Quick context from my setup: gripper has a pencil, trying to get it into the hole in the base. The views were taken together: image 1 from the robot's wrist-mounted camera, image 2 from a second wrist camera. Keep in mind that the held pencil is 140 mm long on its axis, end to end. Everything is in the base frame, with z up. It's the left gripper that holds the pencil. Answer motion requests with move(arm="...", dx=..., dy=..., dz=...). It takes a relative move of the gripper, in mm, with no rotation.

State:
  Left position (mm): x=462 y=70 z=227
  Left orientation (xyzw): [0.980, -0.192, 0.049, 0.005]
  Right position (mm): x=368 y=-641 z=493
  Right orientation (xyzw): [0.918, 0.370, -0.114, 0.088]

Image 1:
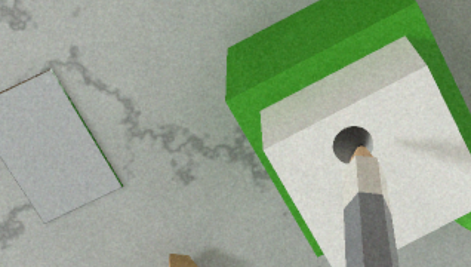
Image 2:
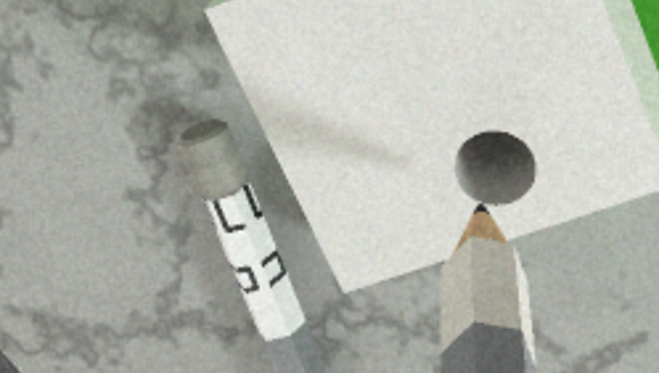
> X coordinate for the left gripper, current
462

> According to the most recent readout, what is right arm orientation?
[0.918, 0.370, -0.114, 0.088]
